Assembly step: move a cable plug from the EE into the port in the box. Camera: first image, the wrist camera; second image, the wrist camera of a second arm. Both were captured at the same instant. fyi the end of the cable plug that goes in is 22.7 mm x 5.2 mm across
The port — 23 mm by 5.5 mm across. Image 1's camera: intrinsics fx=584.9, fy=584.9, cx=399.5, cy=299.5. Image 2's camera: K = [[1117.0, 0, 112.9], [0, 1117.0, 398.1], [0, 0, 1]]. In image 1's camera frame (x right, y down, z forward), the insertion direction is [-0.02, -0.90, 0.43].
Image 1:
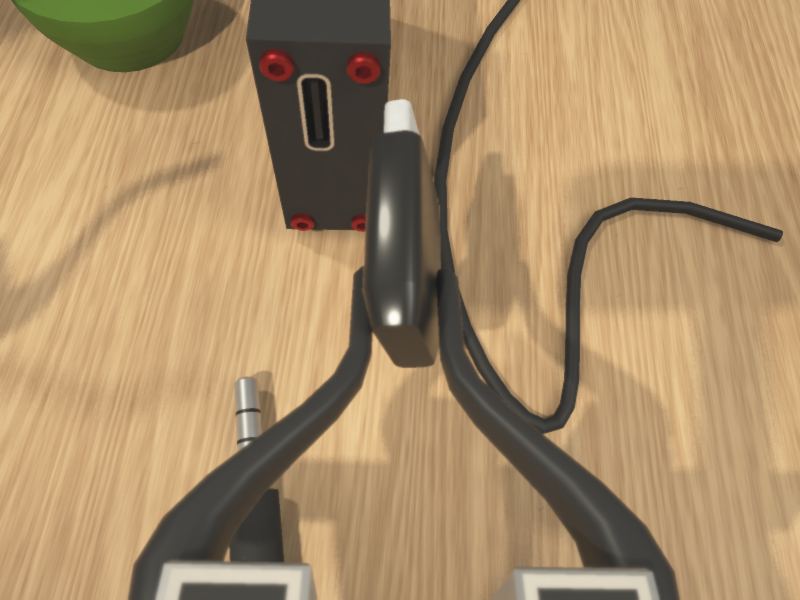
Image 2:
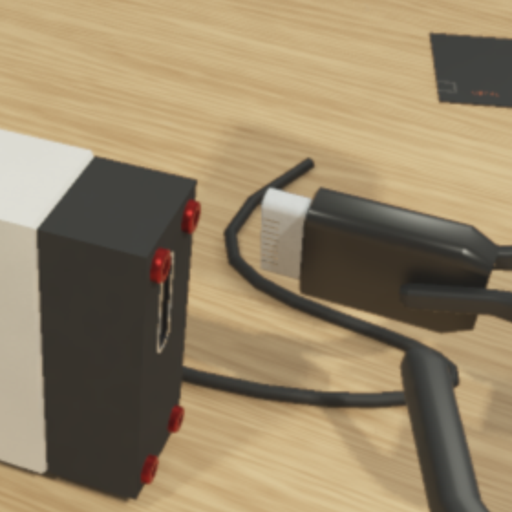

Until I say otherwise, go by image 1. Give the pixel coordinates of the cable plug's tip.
[407, 138]
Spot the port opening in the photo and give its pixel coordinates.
[316, 115]
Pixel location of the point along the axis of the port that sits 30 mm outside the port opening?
[311, 225]
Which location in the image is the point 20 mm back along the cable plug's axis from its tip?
[406, 219]
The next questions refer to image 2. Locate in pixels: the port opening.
[165, 303]
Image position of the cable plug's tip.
[264, 230]
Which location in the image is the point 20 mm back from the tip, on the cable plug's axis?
[356, 254]
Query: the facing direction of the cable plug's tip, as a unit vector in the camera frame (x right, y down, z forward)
[-0.91, -0.30, 0.29]
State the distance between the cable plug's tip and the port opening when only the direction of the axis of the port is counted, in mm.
14.5
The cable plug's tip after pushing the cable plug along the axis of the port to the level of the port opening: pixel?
[200, 214]
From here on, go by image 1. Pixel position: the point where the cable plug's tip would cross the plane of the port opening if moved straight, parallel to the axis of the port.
[406, 86]
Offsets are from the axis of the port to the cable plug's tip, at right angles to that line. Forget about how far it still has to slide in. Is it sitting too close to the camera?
Yes
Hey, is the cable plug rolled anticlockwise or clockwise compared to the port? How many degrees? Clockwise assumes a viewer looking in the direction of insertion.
15° anticlockwise
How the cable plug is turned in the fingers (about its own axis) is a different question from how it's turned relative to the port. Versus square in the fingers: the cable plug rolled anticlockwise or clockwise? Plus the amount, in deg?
15° anticlockwise
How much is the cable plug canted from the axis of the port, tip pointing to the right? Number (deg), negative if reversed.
2
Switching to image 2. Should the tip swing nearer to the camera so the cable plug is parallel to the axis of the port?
yes
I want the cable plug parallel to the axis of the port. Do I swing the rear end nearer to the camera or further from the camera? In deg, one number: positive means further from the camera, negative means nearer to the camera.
2
